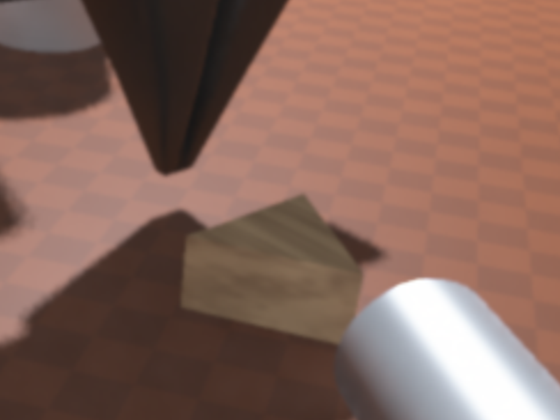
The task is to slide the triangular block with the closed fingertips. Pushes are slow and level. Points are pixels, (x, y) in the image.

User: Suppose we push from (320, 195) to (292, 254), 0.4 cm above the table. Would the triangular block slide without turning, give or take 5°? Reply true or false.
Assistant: true

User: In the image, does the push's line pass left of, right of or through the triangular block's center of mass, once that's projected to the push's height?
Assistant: Through it

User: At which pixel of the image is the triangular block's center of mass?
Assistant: (279, 267)

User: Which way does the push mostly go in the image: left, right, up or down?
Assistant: down
